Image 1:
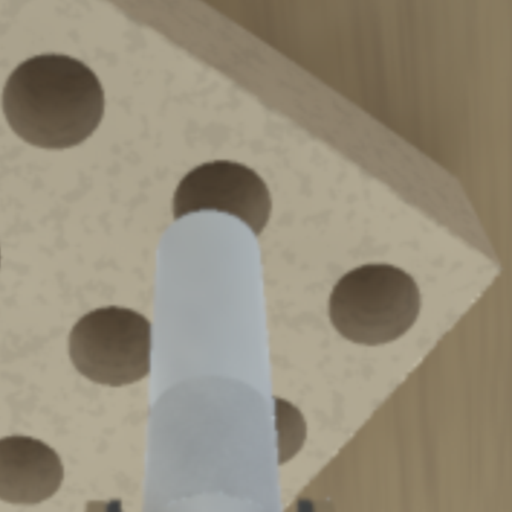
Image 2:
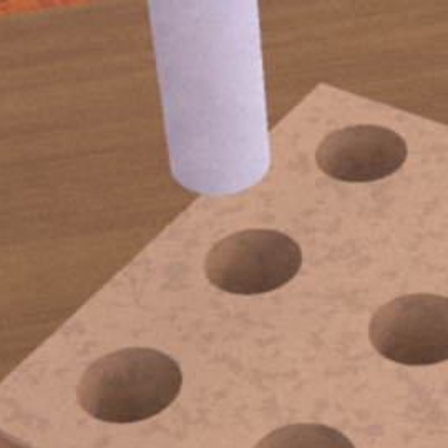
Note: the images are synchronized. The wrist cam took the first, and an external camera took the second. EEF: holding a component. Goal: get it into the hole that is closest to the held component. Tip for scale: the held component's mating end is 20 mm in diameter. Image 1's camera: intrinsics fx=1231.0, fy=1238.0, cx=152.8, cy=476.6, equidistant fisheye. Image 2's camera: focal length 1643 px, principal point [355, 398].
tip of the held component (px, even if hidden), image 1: [208, 254]
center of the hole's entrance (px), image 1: [221, 206]
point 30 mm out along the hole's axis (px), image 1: [228, 270]
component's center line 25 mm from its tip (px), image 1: [209, 323]
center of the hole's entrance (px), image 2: [252, 261]
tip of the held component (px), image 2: [220, 166]
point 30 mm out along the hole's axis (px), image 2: [236, 151]
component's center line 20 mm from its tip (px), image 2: [211, 85]
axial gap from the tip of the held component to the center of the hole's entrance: 29.4 mm
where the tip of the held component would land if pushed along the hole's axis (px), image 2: [238, 274]
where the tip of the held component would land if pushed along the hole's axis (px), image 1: [203, 193]

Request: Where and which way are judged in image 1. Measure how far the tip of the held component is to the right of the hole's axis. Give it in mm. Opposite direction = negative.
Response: -3.6

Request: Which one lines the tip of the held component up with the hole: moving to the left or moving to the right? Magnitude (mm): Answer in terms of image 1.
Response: 3.6 mm right

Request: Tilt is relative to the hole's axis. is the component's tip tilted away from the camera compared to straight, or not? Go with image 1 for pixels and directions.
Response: no

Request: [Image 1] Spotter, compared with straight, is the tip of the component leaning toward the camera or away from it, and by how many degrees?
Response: Toward the camera, 2°

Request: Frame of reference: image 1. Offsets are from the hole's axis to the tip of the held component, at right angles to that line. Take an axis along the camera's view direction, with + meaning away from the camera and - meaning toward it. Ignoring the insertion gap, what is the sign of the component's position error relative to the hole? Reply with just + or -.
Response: -

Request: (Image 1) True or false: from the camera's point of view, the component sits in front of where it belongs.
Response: True

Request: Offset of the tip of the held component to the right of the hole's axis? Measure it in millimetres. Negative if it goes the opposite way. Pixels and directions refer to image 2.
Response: -3.6
